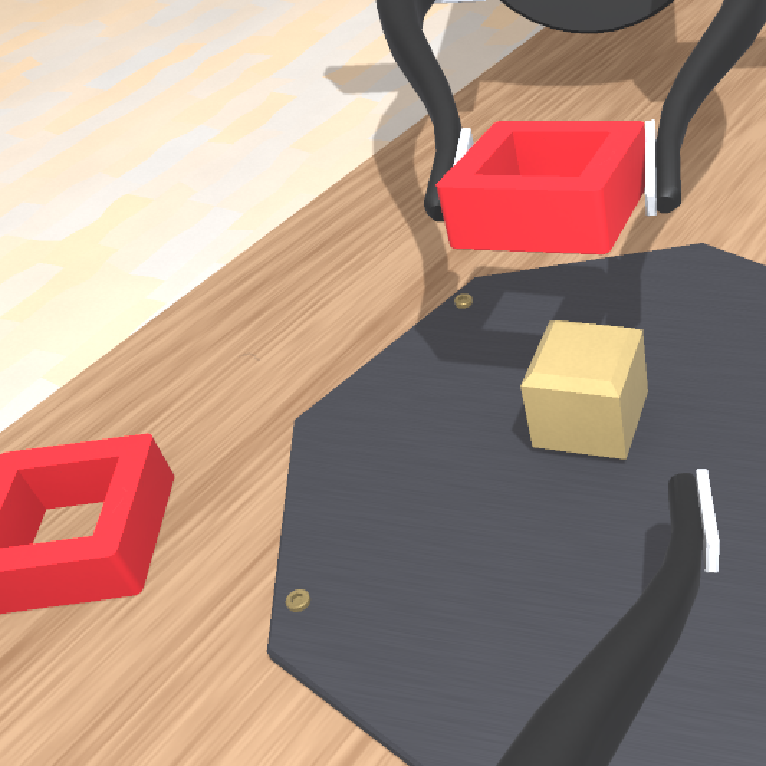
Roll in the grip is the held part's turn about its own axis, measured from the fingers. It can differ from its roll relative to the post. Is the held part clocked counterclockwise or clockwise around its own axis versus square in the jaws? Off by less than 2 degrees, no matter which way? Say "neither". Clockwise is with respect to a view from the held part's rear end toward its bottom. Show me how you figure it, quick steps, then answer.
Across its bottom, its midline runs from (478,211) to (631,215)
Square in the fingers, that would run from (473,219) to (634,207)
So it's rolled about 13° clockwise
Answer: clockwise

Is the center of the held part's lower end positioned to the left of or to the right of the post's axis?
left

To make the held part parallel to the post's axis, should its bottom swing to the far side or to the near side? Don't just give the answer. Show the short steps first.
If it were straight, the held part would be seen about 56° from end-on
It's seen about 65° from end-on
Its rear end leans 65 - 56 = 9° to the far side, so its bottom points to the near side
Answer: far side

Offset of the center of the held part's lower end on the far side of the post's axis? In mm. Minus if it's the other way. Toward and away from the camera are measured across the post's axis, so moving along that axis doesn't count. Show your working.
Bottom at (553,213), post at (582,349)
Gap along the axis ≈ 20.1 mm
Pushed straight on, it lands at (565,296)
Its miss has a component of 55.3 px to the far side
Scale that way ≈ 3.25 px/mm
Offset = 55.3 / 3.25 = 17.0 mm
Answer: 17.0

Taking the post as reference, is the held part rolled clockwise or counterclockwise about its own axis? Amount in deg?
clockwise, 1 degree

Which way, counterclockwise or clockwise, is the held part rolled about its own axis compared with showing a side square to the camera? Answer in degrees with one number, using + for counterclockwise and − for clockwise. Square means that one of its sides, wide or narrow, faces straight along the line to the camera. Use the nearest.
-23
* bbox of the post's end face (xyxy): [532, 320, 630, 381]
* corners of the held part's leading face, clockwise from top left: (506,177), (651,180), (608,256), (447,249)
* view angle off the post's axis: 49 degrees
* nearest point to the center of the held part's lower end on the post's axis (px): (570,265)
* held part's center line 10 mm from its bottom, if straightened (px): (547,167)
